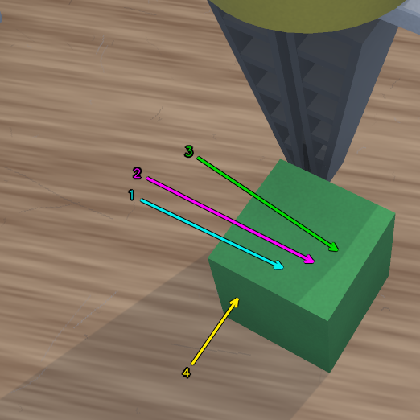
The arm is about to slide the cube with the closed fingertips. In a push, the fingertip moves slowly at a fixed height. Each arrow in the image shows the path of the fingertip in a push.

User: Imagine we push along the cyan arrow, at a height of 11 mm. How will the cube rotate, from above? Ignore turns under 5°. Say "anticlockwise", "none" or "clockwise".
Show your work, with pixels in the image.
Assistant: The push goes from (141, 200) to (281, 267).
In the image, it goes mostly right.
The center of mass is at (305, 267). Projected to the push's height, it's at (306, 279).
The push's line passes through the center of mass.
Pushing right, through the center of mass, slides it with almost no turn.
Answer: none
